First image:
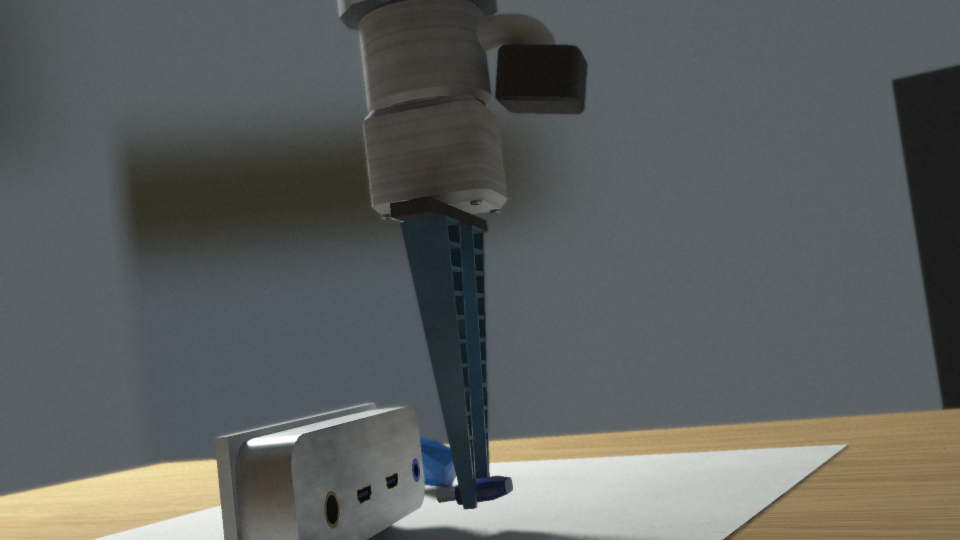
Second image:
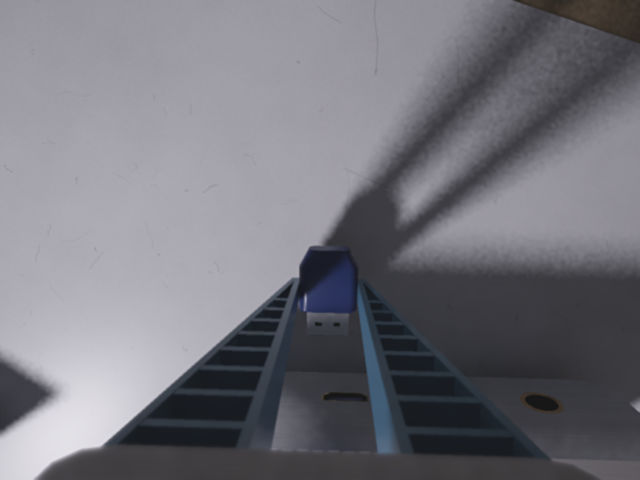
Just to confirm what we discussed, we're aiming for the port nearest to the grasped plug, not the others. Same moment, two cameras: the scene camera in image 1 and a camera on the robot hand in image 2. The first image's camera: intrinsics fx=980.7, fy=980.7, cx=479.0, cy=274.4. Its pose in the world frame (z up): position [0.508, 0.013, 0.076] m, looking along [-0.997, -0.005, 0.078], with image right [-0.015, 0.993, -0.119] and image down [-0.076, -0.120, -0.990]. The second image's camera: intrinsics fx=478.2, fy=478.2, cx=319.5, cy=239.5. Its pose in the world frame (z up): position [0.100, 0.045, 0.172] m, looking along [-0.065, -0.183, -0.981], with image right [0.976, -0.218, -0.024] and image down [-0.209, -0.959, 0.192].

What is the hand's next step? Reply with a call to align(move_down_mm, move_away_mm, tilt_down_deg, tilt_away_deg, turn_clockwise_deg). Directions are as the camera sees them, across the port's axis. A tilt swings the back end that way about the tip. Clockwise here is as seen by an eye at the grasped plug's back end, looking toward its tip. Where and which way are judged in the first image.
align(-7.7, -7.5, 3, 0, 0)
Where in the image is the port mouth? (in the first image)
(392, 481)
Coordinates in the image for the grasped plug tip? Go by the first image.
(440, 495)
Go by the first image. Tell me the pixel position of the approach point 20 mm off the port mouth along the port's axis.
(437, 477)
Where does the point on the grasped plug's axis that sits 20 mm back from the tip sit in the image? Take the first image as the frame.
(485, 489)
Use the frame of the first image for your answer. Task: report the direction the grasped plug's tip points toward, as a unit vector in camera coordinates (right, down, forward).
[-0.95, 0.19, 0.23]
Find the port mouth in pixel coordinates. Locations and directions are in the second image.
(345, 396)
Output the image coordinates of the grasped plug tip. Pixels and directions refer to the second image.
(327, 333)
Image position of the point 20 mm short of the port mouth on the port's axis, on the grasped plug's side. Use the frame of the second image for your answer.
(346, 340)
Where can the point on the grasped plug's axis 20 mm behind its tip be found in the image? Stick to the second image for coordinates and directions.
(328, 277)
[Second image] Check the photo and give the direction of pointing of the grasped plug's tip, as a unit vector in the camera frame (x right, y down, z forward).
[-0.01, 0.97, 0.25]
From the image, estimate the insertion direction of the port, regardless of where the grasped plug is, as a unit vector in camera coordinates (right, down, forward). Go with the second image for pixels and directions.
[-0.02, 0.98, 0.19]
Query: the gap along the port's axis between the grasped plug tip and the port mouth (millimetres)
18.7 mm
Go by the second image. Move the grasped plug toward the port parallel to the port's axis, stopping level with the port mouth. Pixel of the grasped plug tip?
(326, 383)
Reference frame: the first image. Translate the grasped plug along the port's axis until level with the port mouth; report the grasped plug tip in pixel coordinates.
(399, 499)
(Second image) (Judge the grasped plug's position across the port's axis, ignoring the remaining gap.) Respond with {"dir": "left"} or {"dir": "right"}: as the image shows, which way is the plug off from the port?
{"dir": "left"}
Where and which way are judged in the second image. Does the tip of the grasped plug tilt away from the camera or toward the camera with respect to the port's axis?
away
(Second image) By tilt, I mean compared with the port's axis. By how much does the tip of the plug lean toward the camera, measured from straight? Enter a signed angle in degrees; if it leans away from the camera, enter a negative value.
-3°
